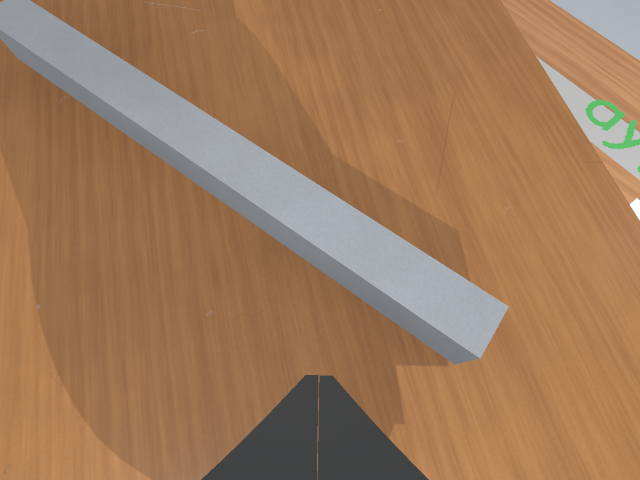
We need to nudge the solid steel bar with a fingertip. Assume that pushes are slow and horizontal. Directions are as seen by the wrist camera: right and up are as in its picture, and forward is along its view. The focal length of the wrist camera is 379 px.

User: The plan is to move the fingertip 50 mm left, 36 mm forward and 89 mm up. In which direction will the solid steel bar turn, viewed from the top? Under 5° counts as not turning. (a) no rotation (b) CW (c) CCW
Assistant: a

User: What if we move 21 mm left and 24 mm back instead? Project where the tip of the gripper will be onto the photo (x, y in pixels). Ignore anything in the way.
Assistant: [219, 434]

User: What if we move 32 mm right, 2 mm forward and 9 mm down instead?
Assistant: [434, 421]
